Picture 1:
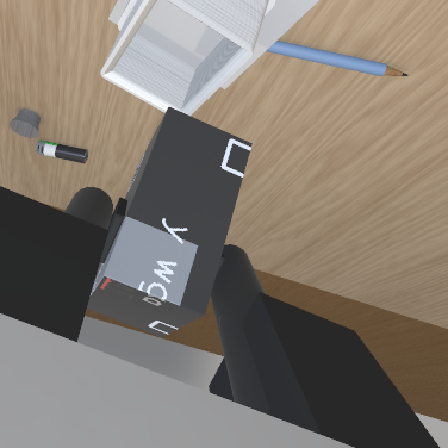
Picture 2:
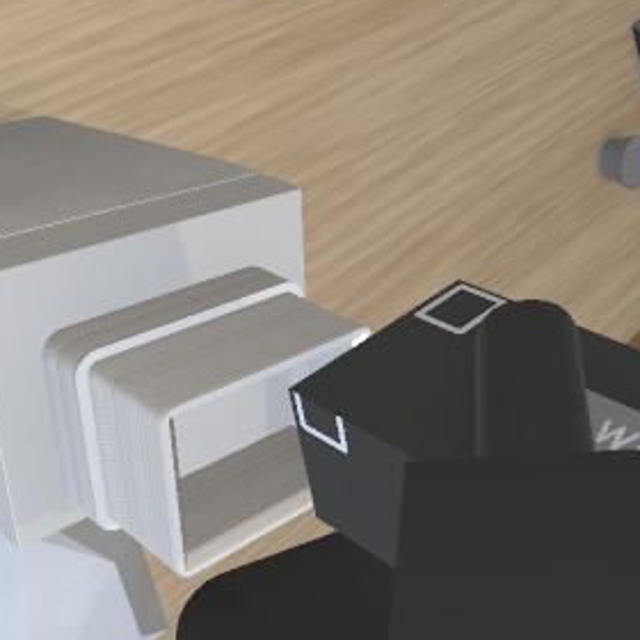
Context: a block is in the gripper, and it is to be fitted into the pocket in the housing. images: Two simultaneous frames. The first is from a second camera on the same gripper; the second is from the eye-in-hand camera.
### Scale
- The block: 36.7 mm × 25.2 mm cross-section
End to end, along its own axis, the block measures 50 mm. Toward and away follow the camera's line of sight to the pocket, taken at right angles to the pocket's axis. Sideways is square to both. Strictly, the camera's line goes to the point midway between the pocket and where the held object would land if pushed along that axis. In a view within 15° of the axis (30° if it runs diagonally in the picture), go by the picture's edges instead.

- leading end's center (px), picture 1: x=189, y=155
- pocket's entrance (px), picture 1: x=169, y=64
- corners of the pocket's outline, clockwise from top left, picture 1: x=157, y=0, x=239, y=52, x=179, y=114, x=110, y=75
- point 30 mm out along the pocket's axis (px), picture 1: x=138, y=142
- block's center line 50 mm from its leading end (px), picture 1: x=137, y=309
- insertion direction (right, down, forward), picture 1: [0.30, -0.84, 0.45]
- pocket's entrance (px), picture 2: x=280, y=446
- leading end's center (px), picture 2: x=388, y=394
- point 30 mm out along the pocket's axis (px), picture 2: x=399, y=519
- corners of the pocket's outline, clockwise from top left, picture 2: x=180, y=423, x=359, y=345, x=361, y=465, x=194, y=557
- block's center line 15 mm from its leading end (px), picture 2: x=457, y=429
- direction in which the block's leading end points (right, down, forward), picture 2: [-0.75, -0.30, 0.58]
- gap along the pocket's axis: 21.6 mm
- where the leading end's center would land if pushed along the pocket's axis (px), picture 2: x=301, y=349
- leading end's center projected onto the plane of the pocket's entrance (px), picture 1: x=208, y=101

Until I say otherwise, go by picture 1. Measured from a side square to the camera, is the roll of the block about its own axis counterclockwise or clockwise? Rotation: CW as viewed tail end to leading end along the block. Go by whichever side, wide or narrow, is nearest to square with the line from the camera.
clockwise

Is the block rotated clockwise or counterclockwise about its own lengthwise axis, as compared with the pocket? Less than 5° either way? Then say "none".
counterclockwise

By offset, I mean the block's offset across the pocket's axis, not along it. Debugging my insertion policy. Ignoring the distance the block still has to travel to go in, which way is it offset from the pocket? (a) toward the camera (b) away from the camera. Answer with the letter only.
b

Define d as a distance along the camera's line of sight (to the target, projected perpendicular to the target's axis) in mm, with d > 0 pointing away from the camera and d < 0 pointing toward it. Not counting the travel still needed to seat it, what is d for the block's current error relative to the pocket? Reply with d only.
10.0
